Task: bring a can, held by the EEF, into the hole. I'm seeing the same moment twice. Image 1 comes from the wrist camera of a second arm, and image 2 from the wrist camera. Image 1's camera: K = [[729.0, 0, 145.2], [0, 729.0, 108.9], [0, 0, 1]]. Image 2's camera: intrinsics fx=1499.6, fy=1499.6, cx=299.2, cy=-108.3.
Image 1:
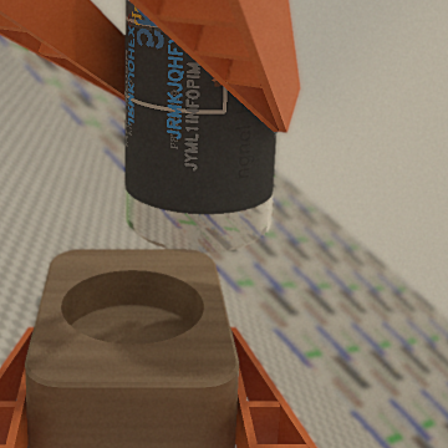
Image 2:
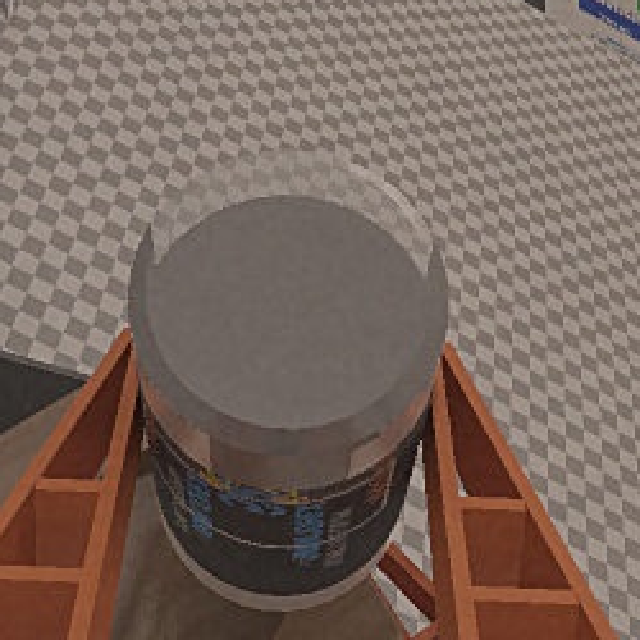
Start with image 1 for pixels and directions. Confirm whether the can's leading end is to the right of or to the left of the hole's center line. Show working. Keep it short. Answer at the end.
Leading end at (197, 224), hole at (132, 303)
Gap along the axis ≈ 22.8 mm
Pushed straight in, it lands at (194, 313)
Its miss has a component of 62.3 px to the right
Scale that way ≈ 4.15 px/mm
Offset = 62.3 / 4.15 = 15.0 mm
Final answer: right

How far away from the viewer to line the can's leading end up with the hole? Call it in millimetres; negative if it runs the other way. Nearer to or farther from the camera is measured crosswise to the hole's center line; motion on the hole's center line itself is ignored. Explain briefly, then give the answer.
Image 1: leading end at (197, 224), hole at (132, 303)
Image 2: leading end at (281, 482), hole at (177, 561)
Let g be the gap along the axis, d the offset away from image 1's camera, and s the offset to the right in image 1
s ≈ 15.0 mm
In image 1 it looks 17.6 mm out along the axis: 0.87 g + 0.5 d - 0.02 s = 17.6
In image 2 it looks 7.1 mm out along the axis: 0.25 g + 0.92 d + 0.31 s = 7.1
Solving: g = 22.6 mm, d = -3.5 mm
Final answer: +3.5

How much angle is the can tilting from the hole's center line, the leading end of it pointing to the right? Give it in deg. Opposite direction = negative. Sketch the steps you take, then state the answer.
Leading end at (197, 224)
30 mm back along its center line: (201, 98)
If it were straight, that would be at (201, 98)
The difference has a component of 0.0 px to the left
At about 4.57 px/mm, that's 0.0 / 4.57 = 0.0 mm
Its tail end leans asin(0.0 / 30) = 0° that way
Final answer: 0

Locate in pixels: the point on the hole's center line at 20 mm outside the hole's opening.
(133, 227)

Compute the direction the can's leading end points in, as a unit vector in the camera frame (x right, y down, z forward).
[-0.01, 0.97, 0.26]

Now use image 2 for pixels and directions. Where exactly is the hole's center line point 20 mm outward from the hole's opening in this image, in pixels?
(171, 521)

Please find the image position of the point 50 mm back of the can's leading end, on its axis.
(287, 340)

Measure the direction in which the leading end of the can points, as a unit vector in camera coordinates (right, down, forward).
[-0.02, 0.62, 0.78]

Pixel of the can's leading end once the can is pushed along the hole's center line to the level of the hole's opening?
(278, 531)

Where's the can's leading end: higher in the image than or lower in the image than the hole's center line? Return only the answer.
higher

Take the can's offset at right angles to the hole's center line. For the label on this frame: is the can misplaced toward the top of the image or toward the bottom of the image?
Top
